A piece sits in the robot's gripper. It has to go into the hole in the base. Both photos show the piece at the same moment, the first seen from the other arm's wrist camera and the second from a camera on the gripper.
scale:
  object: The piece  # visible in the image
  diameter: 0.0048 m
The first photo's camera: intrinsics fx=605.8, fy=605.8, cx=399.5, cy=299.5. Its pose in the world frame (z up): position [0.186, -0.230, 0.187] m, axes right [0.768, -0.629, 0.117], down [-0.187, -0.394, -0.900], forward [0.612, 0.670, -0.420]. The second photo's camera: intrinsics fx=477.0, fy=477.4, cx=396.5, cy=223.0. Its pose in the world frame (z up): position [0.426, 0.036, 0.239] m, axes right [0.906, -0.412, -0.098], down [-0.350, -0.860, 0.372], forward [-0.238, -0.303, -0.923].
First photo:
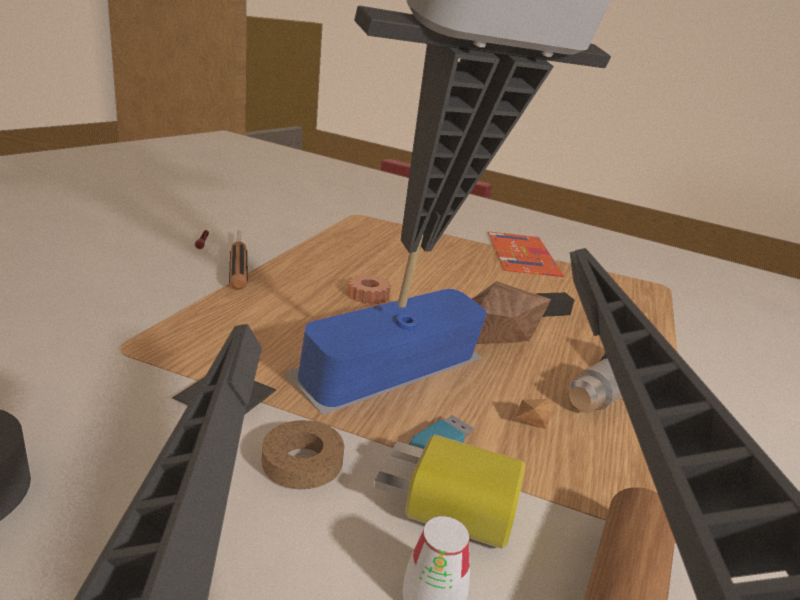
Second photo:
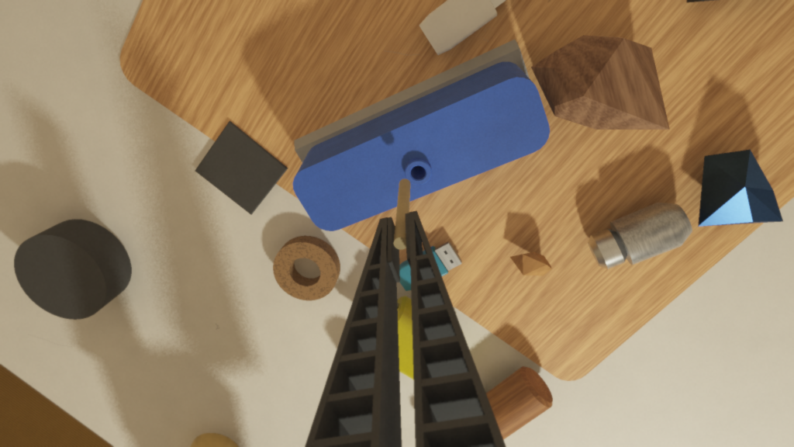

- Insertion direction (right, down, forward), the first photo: [-0.21, 0.83, 0.51]
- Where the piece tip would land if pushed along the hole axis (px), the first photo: (397, 319)
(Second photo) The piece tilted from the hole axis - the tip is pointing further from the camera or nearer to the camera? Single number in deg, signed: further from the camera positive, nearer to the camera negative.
+1
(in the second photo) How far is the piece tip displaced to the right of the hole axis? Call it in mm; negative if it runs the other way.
-6
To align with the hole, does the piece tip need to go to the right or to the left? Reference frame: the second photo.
Right
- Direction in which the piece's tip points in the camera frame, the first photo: [-0.20, 0.84, 0.51]
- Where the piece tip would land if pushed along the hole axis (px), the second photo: (405, 174)
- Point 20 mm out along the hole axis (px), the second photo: (418, 193)
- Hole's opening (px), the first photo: (407, 319)
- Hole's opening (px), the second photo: (418, 173)
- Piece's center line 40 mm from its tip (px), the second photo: (401, 231)
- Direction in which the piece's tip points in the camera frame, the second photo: [0.04, -0.48, 0.87]
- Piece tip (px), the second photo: (404, 183)
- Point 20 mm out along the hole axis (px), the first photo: (415, 288)
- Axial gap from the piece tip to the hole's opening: 10 mm
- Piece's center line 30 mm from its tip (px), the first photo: (413, 256)
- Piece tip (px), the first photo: (401, 304)
